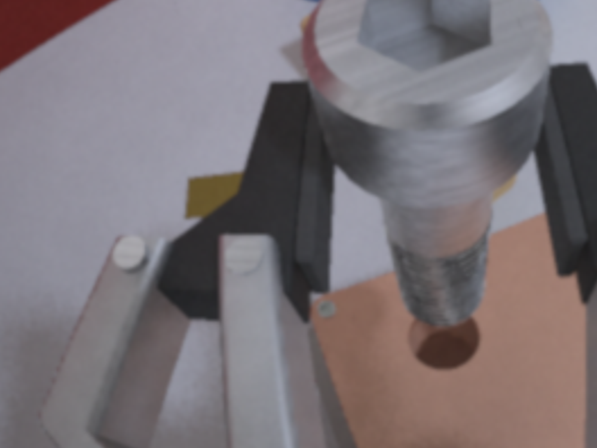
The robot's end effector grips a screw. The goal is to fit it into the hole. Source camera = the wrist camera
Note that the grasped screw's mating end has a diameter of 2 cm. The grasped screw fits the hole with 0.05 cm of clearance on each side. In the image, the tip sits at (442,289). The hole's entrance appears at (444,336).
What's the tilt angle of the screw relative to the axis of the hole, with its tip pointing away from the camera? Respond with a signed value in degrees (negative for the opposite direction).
+1
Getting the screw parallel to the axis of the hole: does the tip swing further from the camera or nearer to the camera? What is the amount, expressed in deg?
nearer, 1°
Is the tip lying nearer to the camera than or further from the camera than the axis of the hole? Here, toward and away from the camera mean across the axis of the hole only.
nearer
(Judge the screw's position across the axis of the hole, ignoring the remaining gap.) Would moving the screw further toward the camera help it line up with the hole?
No
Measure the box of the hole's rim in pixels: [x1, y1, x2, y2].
[408, 304, 480, 370]
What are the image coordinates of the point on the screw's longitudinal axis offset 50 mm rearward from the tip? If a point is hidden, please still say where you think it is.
(434,174)
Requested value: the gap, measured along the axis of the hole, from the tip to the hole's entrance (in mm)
39.8 mm
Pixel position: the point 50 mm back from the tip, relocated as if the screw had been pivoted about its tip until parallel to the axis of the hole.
(432,171)
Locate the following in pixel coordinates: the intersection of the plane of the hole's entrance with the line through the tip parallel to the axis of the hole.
(446,340)
